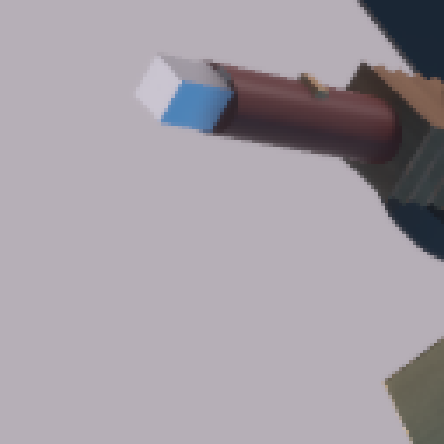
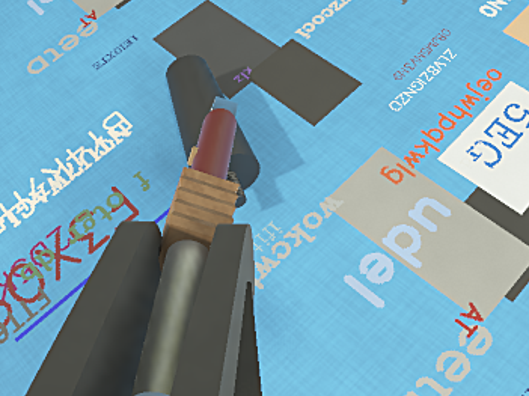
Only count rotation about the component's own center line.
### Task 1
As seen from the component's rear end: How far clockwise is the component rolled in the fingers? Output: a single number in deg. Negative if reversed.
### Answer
21

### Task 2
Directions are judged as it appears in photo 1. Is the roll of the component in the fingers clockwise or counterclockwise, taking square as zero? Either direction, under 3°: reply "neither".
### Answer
Counterclockwise
